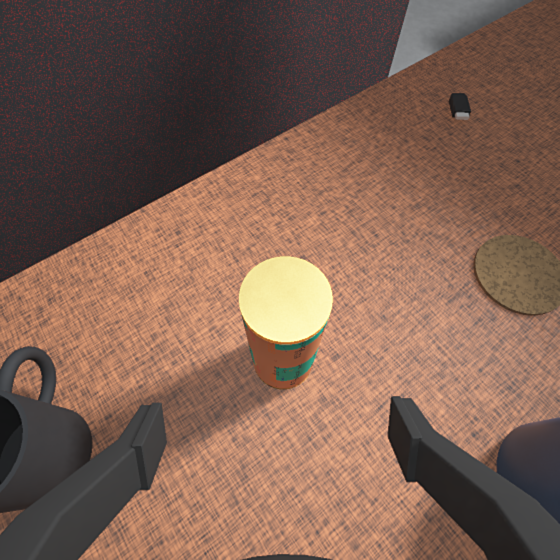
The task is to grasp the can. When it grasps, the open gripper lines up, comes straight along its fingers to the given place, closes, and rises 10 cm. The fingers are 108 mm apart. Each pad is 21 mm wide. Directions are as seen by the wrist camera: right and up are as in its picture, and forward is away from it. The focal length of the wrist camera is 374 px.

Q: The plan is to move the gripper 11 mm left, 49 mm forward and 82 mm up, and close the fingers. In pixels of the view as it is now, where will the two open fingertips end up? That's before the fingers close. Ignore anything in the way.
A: (171, 257) and (347, 254)

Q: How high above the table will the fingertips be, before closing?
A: 129 mm

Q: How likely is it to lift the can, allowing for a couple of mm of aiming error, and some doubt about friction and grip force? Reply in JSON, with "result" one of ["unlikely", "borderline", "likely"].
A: {"result": "borderline"}

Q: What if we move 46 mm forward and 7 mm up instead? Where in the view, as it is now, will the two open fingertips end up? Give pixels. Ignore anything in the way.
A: (188, 381) and (366, 376)

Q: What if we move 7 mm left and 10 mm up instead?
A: (149, 401) and (373, 395)
